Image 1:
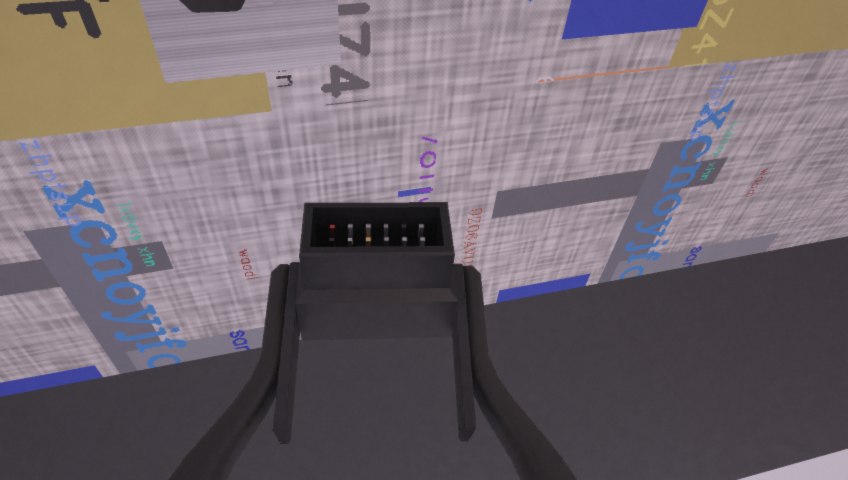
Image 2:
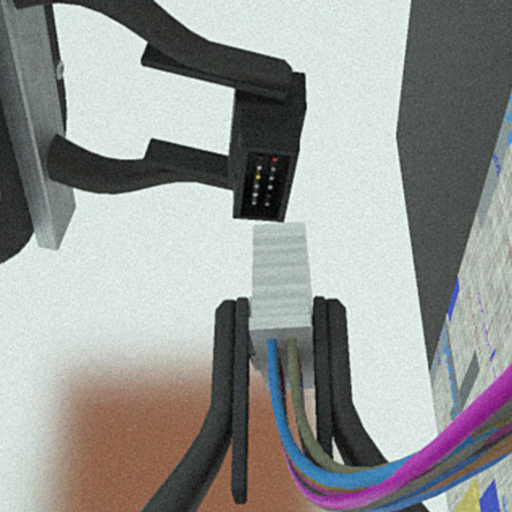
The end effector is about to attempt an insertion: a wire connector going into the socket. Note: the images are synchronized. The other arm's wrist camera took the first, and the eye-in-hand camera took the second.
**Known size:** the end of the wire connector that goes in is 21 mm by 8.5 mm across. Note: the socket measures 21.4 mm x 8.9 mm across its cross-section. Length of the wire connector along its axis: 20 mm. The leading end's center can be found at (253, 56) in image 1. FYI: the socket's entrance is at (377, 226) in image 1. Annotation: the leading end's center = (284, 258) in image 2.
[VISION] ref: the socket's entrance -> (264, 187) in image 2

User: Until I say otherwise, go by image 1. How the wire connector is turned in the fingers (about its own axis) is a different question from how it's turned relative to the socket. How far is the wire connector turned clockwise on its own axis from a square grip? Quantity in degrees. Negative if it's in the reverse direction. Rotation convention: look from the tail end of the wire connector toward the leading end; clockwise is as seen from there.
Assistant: -5
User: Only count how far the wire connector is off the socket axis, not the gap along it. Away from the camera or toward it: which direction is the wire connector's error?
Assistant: Away from the camera.
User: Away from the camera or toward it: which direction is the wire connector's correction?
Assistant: Toward the camera.
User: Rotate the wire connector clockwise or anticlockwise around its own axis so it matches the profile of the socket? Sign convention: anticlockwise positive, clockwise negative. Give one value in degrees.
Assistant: -13
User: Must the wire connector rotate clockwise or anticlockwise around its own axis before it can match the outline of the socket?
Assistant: clockwise
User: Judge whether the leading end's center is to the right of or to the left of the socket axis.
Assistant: left
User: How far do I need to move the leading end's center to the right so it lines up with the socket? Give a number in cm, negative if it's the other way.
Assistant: 1.56
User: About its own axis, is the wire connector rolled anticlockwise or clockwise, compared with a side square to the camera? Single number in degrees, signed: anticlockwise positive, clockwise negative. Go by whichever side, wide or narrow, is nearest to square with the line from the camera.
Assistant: 0
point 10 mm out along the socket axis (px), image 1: (377, 180)
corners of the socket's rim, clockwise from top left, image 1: (313, 207), (439, 207), (444, 246), (309, 247)
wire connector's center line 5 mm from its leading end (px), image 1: (246, 19)
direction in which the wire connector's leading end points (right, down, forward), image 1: [-0.05, 0.66, 0.75]
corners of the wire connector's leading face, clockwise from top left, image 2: (252, 223), (304, 220), (311, 288), (267, 291)
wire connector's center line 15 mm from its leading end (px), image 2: (285, 333)
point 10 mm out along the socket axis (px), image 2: (264, 224)
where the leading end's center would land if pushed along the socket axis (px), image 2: (282, 136)
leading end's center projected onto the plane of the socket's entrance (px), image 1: (280, 218)
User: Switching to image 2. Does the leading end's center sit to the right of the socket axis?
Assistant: yes
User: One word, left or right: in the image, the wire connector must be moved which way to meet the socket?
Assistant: left
